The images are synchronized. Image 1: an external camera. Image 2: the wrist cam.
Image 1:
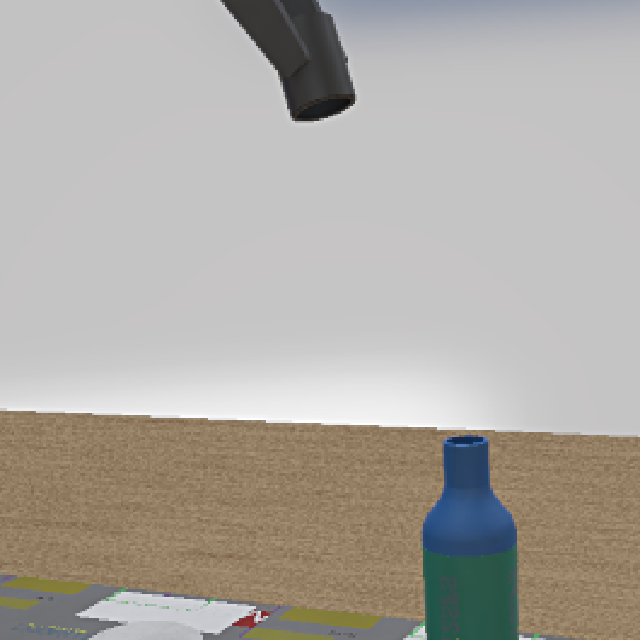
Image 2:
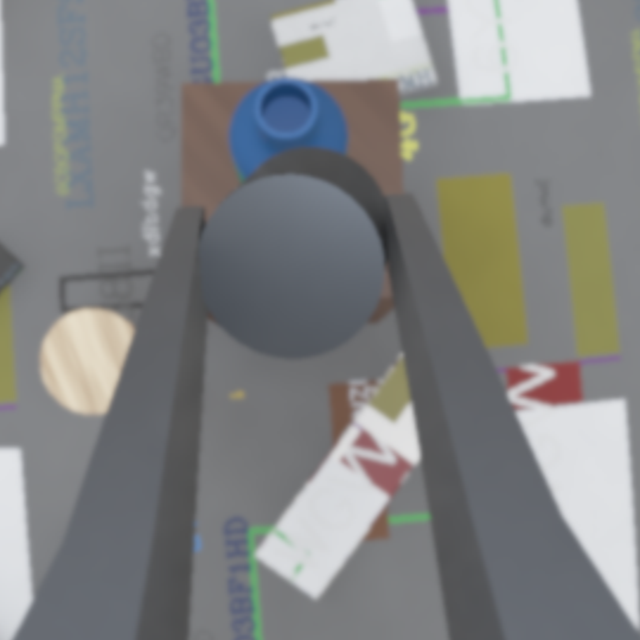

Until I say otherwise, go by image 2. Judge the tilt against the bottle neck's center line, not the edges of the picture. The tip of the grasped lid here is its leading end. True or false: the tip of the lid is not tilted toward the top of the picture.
False
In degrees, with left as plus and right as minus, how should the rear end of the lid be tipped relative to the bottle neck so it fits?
-6°
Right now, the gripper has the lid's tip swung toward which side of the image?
Right
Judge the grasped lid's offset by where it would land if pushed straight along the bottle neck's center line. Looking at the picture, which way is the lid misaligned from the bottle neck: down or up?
Down
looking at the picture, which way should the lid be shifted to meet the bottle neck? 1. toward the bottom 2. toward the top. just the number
2
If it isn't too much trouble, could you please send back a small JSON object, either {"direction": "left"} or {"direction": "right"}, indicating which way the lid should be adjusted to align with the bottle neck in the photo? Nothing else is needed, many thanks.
{"direction": "left"}
